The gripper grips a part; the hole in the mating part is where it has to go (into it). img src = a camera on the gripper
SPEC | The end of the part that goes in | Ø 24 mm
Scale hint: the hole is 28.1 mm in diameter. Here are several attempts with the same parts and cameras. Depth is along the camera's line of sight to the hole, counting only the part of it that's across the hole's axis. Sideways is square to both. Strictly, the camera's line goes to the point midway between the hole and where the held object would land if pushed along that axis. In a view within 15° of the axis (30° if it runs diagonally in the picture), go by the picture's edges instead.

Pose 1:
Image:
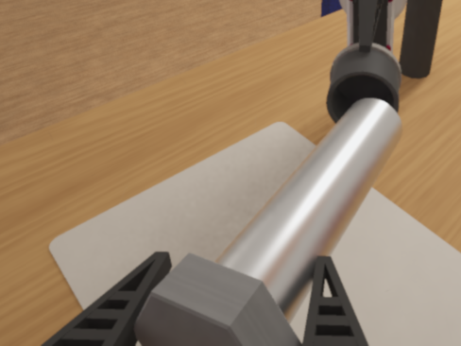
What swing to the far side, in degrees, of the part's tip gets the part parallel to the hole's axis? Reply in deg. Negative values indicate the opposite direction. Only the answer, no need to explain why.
0
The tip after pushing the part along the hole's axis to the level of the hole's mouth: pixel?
[375, 102]

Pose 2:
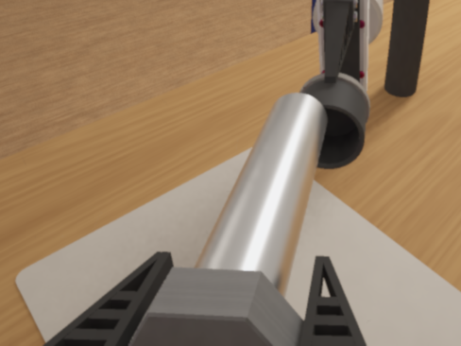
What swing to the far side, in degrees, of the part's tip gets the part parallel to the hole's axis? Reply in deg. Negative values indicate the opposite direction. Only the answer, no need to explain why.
0
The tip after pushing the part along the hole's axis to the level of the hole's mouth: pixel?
[298, 118]

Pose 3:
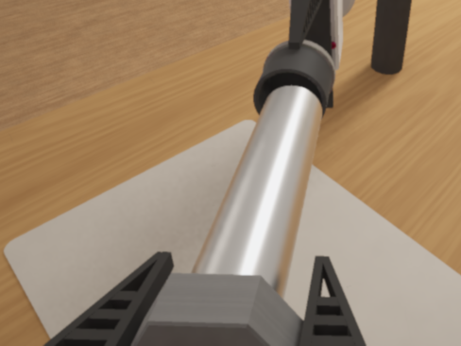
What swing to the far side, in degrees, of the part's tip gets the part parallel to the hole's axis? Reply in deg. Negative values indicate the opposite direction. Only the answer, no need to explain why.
0
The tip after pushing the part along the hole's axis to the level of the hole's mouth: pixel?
[297, 96]

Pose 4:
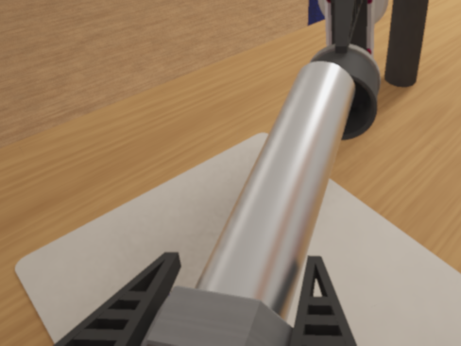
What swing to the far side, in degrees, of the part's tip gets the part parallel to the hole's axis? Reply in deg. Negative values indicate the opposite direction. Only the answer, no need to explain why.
13
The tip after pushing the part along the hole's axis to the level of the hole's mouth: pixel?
[326, 81]

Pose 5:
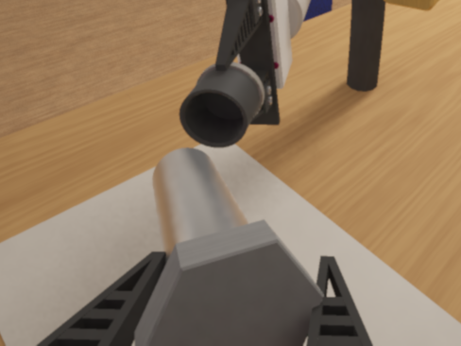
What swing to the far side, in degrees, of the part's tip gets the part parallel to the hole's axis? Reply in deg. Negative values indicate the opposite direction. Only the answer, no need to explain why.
-31
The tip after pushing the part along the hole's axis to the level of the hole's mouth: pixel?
[213, 129]

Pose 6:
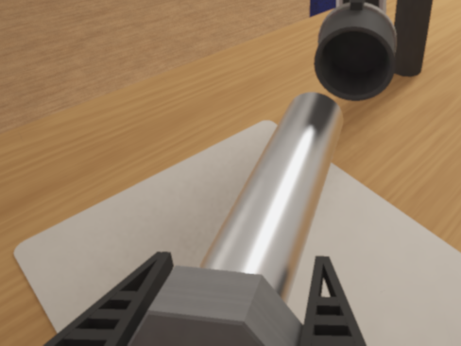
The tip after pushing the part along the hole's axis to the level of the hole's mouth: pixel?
[315, 116]

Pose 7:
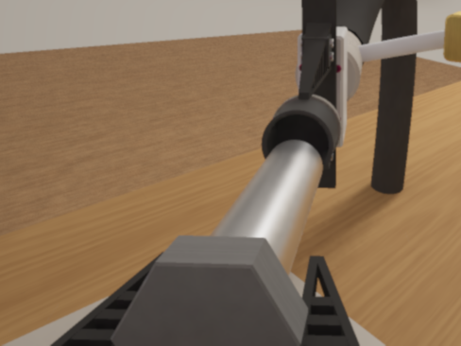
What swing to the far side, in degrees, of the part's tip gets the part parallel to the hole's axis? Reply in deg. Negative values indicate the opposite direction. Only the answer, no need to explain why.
-1
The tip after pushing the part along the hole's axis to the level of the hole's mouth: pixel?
[298, 159]

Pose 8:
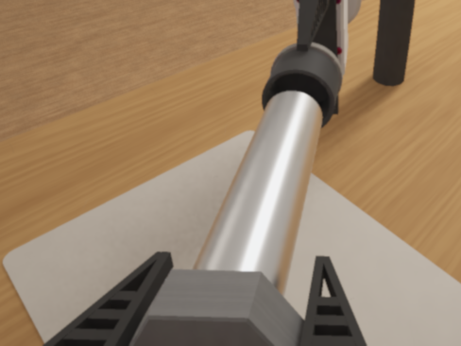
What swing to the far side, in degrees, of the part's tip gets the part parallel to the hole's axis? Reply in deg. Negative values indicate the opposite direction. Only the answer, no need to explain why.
0
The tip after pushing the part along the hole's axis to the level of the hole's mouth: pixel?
[298, 102]
